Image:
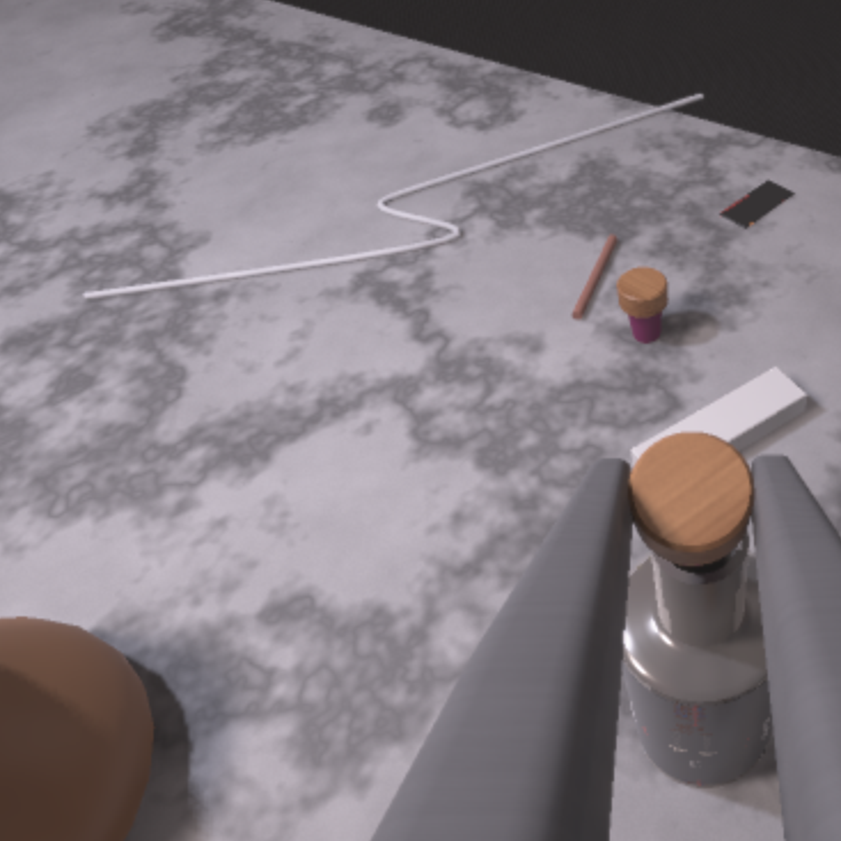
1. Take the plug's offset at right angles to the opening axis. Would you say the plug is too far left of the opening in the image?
Yes
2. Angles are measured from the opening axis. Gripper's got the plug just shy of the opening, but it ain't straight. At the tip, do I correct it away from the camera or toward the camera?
Toward
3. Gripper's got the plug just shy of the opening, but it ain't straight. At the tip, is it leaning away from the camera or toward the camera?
Away
